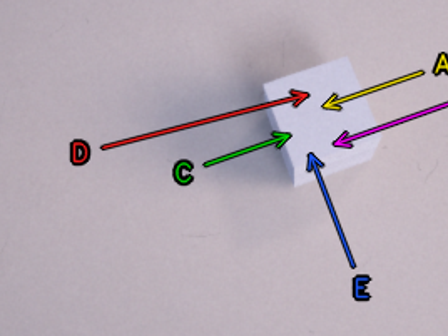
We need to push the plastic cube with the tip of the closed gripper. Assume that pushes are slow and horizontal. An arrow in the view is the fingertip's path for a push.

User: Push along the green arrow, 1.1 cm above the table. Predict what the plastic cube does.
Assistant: It slides along with almost no turn.
